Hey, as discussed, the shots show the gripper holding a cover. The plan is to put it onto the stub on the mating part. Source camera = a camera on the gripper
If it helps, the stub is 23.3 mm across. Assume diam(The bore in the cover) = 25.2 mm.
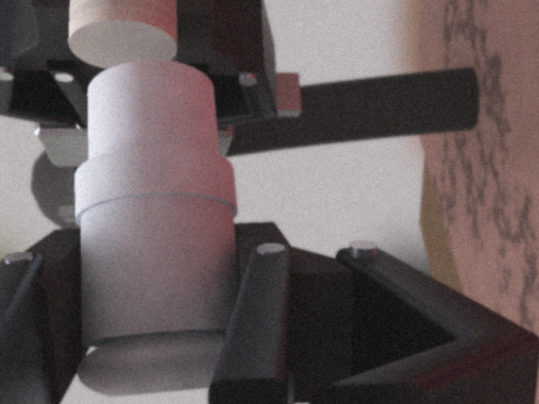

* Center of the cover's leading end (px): [151, 92]
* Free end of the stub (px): [123, 47]
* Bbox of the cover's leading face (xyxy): [88, 58, 213, 120]
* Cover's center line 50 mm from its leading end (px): [163, 321]
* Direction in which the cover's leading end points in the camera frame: [-0.09, -0.95, 0.31]
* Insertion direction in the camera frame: [-0.03, -0.98, 0.22]
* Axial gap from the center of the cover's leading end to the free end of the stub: 9.2 mm
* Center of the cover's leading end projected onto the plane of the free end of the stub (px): [151, 54]
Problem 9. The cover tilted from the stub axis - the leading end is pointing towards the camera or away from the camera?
Away
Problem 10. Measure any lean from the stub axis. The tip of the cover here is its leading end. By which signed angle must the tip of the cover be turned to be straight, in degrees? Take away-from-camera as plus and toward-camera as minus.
-6°
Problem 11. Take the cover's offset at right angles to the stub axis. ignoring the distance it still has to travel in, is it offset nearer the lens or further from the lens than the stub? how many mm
further from the lens, 2.6 mm
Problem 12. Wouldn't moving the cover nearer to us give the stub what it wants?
Yes
